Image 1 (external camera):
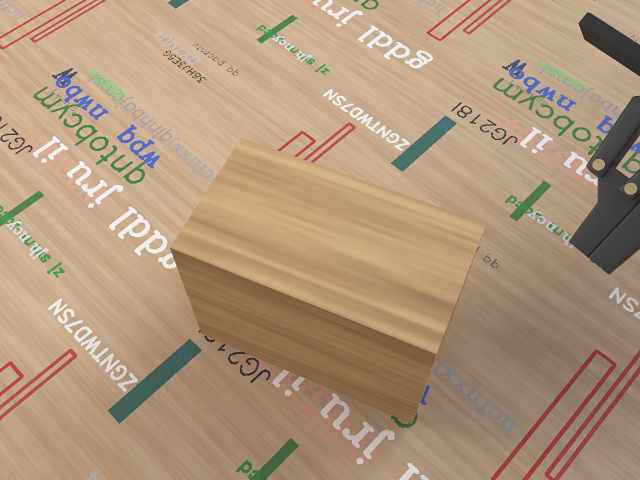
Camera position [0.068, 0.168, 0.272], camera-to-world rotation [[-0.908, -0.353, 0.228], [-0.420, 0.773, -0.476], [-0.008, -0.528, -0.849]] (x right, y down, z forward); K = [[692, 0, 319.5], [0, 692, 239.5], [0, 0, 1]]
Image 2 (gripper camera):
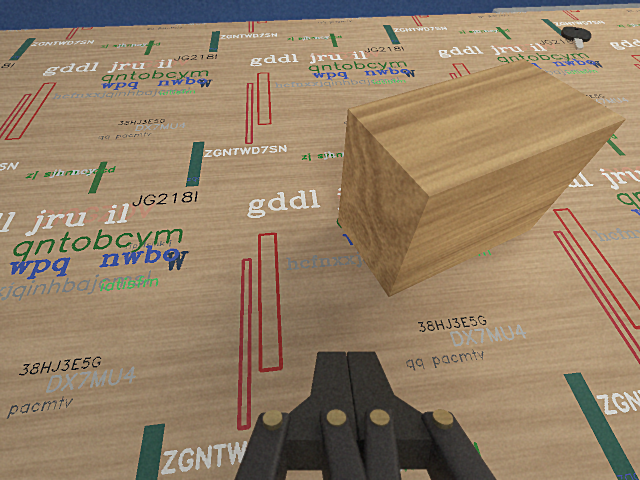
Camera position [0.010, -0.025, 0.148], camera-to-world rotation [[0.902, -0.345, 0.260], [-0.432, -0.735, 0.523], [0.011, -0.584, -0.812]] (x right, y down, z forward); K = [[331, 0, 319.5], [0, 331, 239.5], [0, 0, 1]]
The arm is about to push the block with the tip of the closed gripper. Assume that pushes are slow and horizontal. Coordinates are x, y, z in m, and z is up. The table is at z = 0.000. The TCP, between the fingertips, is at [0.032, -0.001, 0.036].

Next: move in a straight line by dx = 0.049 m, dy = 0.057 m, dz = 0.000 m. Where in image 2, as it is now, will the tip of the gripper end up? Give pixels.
[382, 199]

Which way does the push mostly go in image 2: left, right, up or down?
up

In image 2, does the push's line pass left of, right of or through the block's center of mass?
Left of it

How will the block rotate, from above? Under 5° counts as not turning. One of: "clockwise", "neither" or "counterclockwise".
clockwise
